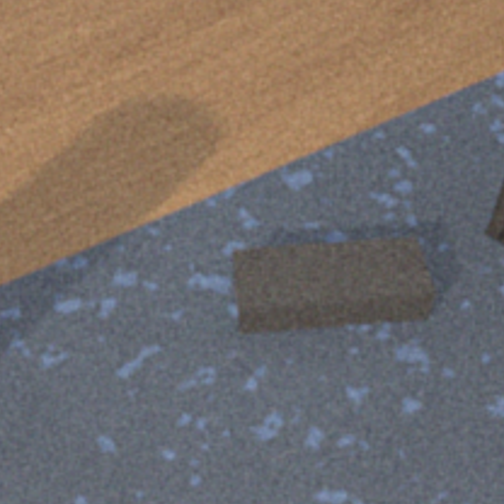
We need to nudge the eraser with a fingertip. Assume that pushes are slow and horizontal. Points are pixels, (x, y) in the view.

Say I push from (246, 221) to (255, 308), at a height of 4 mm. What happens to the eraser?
It slides, and turns counterclockwise by about 35° (seen from above).
